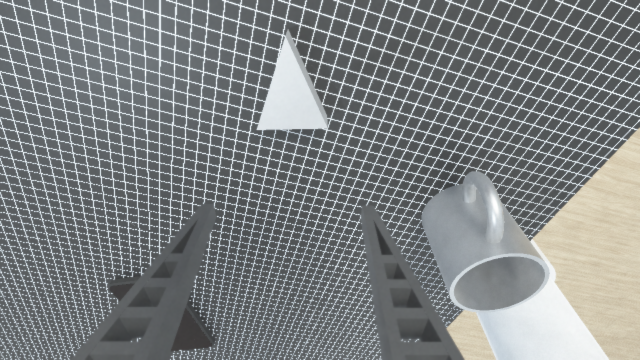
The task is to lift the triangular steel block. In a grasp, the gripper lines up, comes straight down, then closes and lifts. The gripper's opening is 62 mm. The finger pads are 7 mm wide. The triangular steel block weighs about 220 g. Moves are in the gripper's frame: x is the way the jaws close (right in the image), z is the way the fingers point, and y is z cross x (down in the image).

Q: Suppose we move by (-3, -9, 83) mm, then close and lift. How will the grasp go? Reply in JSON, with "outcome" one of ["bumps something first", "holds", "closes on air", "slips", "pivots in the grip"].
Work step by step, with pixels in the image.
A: Open fingertips: (241, 109) and (342, 111)
Their height above the table: 28 mm
Way in: clear.
Between the pads: nothing. They close 8 mm short of it.
Answer: {"outcome": "closes on air"}

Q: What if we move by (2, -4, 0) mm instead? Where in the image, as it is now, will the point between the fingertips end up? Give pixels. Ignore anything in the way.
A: (294, 203)

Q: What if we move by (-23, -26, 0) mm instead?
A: (223, 158)

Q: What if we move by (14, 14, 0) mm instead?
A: (319, 234)
